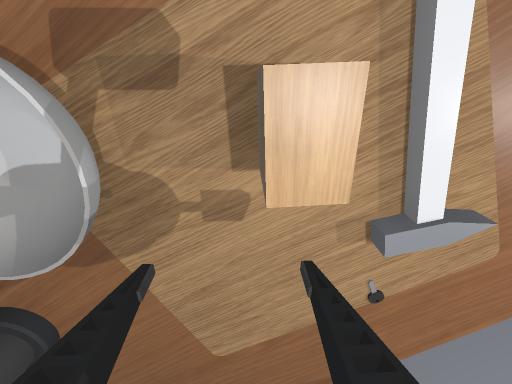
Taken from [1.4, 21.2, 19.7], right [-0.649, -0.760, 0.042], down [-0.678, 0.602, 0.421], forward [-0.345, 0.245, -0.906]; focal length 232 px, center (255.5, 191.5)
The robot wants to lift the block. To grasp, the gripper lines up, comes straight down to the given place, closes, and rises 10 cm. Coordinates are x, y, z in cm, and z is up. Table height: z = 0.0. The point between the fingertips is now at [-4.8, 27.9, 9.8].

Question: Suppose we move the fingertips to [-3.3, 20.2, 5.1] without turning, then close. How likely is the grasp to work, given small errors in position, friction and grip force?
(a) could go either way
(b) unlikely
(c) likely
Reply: c

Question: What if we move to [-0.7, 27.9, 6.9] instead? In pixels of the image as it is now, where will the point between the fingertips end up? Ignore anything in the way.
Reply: [184, 193]

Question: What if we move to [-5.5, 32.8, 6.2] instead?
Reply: [190, 271]
